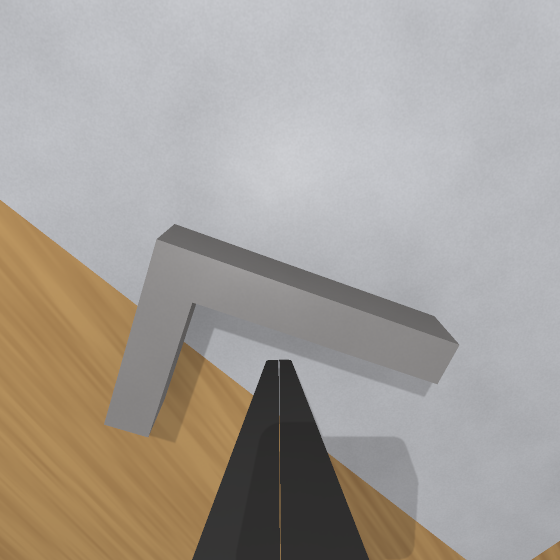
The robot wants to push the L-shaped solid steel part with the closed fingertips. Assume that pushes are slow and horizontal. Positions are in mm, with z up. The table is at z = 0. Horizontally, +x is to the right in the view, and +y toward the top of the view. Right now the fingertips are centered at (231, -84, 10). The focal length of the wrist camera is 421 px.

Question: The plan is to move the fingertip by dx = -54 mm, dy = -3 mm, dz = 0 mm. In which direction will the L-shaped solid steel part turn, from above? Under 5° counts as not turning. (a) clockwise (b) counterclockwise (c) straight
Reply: a

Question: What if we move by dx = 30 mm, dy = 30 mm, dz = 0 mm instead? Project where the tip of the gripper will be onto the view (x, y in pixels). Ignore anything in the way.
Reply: (378, 283)

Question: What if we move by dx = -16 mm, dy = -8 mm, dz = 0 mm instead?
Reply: (230, 390)
